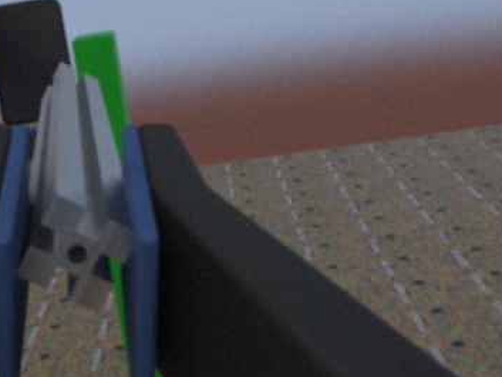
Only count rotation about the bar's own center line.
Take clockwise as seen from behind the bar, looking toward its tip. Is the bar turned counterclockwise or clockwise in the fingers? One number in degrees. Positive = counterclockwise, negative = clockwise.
-26
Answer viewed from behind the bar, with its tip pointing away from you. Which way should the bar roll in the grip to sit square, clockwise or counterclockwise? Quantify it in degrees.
26° counterclockwise
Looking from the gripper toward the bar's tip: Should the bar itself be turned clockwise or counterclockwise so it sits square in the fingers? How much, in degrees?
26° counterclockwise
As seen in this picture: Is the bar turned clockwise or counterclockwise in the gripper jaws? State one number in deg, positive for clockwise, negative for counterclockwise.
26
